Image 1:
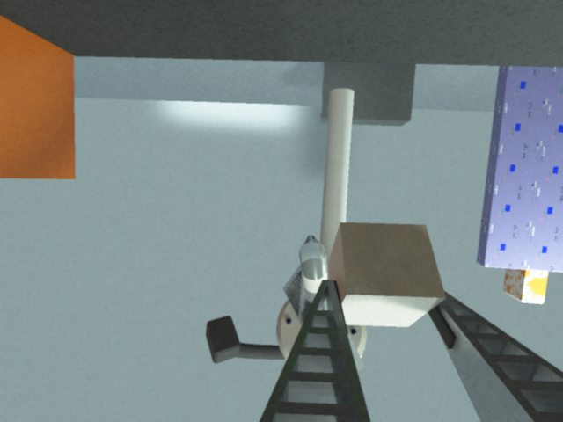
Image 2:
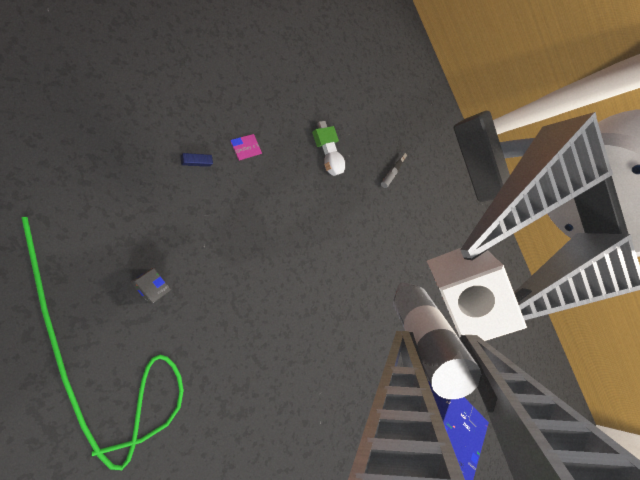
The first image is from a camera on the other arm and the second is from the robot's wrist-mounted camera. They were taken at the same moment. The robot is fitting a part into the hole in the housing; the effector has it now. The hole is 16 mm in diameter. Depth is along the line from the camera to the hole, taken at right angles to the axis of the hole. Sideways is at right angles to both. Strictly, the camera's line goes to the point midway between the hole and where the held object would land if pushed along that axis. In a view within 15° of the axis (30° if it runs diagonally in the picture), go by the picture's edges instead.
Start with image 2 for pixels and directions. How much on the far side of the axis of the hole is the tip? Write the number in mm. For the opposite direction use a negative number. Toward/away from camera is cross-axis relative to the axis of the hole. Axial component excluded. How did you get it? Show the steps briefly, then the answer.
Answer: Image 2: tip at (401,286), hole at (476,301)
Image 1: tip at (310,237), hole at (354,289)
Let g be the gap along the axis, d the offset away from image 2's camera, and s the offset to the right in image 2
s ≈ -27.4 mm
In image 2 it looks -20.6 mm out along the axis: 0.5 g + 0.86 d + 0.14 s = -20.6
In image 1 it looks -11.5 mm out along the axis: 0.41 g - 0.48 d + 0.78 s = -11.5
Solving: g = 0.7 mm, d = -19.9 mm
=> -19.9
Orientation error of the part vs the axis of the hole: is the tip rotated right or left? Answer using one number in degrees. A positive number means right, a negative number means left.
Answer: -8
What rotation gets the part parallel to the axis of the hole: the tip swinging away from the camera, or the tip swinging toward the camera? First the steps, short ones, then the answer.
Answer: If it were straight, the part would be seen about 24° from end-on
It's seen about 32° from end-on
Its tail end leans 32 - 24 = 8° away from the camera, so its tip points toward the camera
=> Away
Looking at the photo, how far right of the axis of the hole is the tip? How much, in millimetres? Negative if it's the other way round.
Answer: -27.4
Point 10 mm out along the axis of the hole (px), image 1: (350,297)
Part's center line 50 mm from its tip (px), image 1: (315,286)
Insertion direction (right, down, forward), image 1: [0.00, -0.57, -0.82]
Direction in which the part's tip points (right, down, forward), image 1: [-0.13, -0.68, -0.72]
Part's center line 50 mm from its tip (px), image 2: (443,357)
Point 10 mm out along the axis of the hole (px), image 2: (483,312)
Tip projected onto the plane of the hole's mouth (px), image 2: (401,285)
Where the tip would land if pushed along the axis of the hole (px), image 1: (311,237)
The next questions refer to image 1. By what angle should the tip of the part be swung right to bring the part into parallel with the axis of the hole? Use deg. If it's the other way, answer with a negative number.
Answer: 10
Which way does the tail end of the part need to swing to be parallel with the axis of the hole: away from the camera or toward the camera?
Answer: Away
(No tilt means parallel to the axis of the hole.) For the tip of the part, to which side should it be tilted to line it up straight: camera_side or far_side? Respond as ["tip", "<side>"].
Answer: ["tip", "camera_side"]
